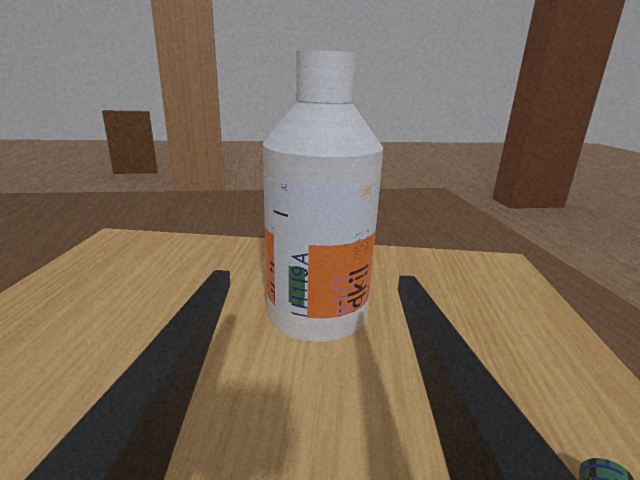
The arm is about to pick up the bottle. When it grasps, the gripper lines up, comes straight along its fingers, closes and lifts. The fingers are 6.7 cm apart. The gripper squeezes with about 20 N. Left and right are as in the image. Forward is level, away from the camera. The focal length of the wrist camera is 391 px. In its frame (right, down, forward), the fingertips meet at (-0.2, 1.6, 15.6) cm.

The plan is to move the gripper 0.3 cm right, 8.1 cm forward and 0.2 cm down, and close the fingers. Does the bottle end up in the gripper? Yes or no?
Yes

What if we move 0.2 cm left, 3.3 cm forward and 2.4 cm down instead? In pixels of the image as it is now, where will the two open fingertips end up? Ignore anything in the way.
(243, 286) and (376, 290)

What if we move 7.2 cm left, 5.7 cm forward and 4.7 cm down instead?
(130, 297) and (246, 300)

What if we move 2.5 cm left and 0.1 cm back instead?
(165, 276) and (335, 281)

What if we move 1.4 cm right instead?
(265, 278) and (433, 283)
